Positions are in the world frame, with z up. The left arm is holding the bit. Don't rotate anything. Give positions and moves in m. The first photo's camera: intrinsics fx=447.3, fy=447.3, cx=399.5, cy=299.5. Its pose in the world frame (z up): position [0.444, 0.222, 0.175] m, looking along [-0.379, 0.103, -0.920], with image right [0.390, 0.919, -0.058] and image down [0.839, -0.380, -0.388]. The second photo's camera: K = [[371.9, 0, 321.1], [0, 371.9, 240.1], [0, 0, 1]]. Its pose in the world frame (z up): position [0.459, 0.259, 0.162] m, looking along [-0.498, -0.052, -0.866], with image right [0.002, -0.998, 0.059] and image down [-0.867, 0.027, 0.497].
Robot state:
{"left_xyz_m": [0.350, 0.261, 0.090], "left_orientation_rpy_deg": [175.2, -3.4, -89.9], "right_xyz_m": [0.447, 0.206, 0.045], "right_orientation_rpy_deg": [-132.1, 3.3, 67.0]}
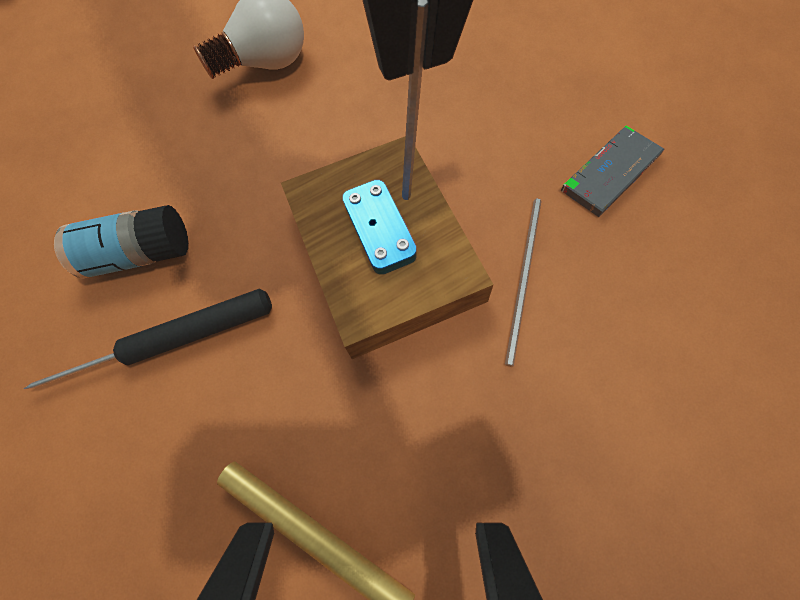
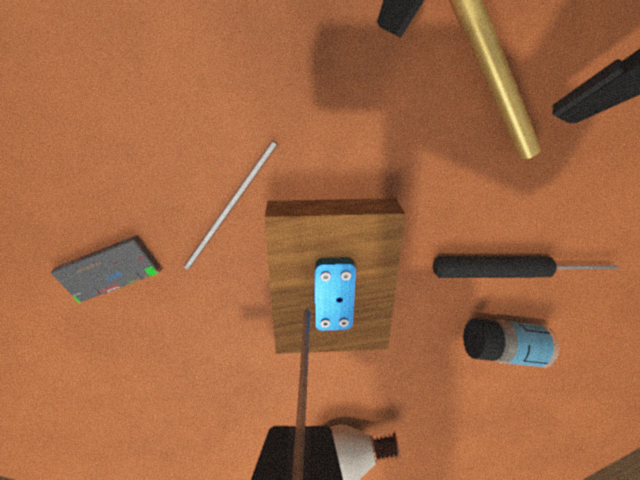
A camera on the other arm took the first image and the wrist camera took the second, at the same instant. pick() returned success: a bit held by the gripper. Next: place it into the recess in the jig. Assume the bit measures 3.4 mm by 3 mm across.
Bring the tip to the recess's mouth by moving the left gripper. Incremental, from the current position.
[0.001, -0.015, -0.006]
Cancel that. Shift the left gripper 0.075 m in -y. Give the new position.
[0.350, 0.186, 0.090]
